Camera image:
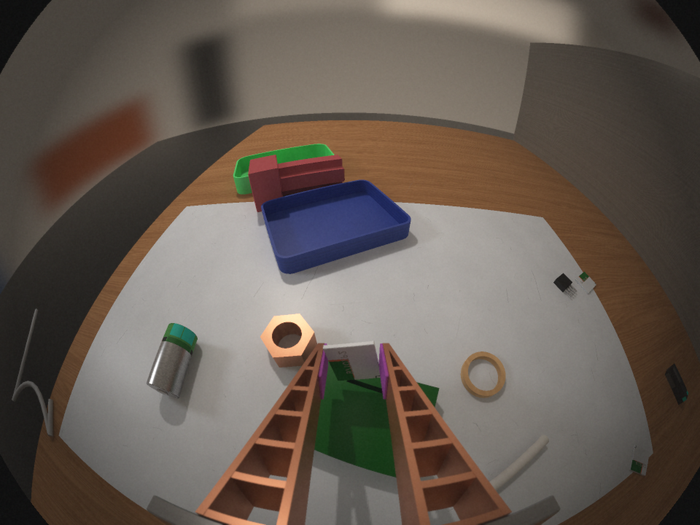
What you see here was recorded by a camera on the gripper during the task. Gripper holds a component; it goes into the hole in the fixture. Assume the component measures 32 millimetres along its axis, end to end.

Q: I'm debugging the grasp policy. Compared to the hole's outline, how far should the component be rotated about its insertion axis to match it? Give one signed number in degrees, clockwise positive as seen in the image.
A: 21°
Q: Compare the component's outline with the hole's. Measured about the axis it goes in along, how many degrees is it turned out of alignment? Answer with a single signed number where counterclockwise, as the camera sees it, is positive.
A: +21 degrees
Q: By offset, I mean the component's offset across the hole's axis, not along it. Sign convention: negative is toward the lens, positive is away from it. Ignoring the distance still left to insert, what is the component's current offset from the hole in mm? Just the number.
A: 1.6
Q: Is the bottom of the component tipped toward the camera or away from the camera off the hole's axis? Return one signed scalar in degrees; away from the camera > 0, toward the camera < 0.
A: -8
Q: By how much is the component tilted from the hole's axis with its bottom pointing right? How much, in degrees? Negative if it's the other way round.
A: 11
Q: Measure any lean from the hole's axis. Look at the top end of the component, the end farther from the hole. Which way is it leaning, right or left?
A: Left
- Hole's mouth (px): (367, 386)
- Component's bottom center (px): (359, 377)
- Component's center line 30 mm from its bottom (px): (349, 347)
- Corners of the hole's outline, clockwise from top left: (348, 377), (388, 390), (386, 394), (346, 381)
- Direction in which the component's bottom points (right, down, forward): [0.17, 0.81, 0.56]
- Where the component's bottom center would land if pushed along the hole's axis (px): (358, 382)
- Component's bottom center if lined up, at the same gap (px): (368, 381)
